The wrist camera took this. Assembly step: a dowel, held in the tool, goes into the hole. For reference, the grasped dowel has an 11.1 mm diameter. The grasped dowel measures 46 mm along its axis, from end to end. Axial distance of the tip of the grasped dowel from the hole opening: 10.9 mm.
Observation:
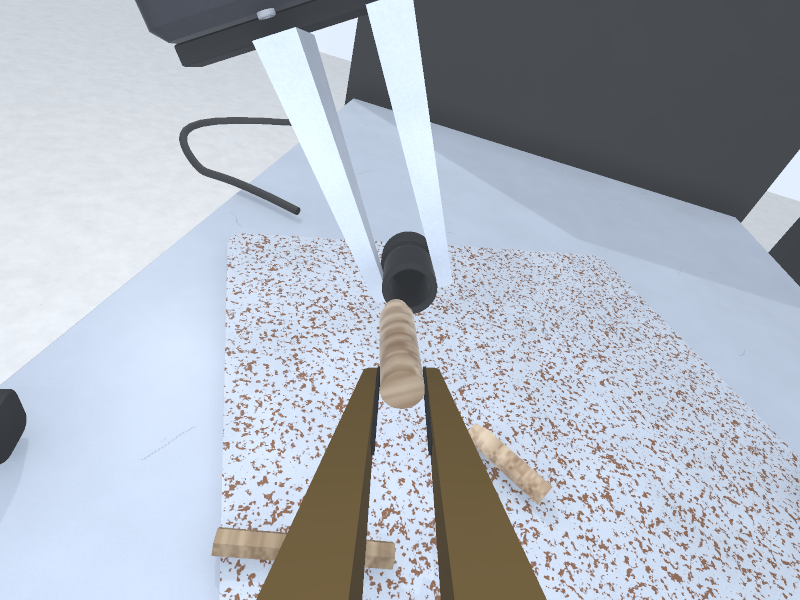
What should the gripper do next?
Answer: Swing the dowel's tail end 2.7 degrees left, pivoting on its tip. Shift the dowel 4.7 mm right and 3.0 mm to the near side. Then push it straight in.
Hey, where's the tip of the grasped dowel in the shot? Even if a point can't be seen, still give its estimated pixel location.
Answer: (396, 309)
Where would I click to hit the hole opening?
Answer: (409, 289)
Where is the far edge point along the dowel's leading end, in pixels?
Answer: (396, 319)
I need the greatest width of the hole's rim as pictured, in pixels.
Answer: 41 px
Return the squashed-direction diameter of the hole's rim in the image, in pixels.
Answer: 38 px
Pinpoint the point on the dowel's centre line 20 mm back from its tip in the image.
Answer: (398, 338)
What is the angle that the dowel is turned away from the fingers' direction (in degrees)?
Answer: 3.4 degrees
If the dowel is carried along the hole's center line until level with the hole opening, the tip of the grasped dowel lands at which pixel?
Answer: (396, 296)
